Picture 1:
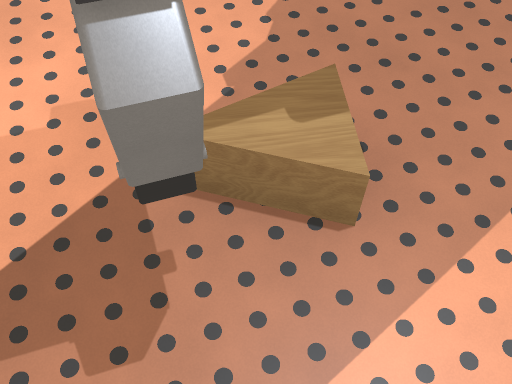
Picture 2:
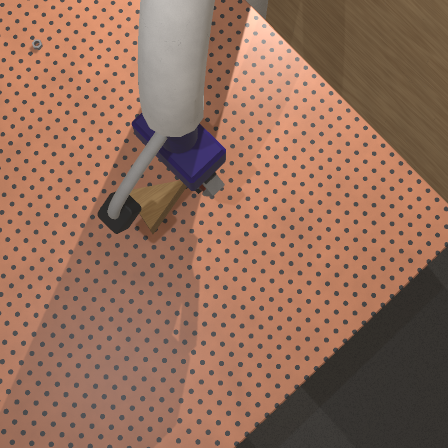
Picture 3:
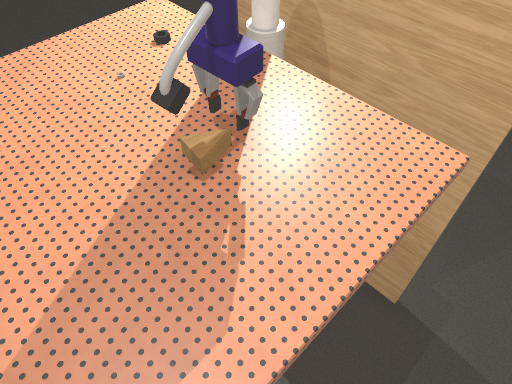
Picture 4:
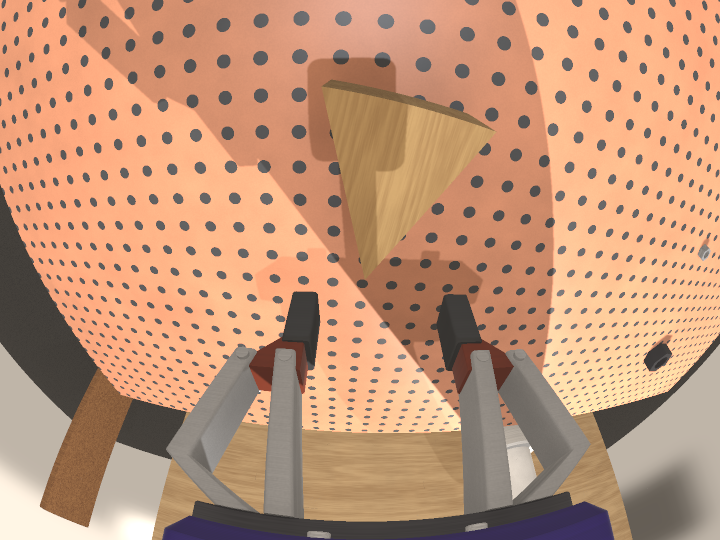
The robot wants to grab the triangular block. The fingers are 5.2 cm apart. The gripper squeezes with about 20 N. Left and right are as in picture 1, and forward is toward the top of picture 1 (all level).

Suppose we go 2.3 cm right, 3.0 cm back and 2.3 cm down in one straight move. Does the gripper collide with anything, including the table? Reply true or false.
true
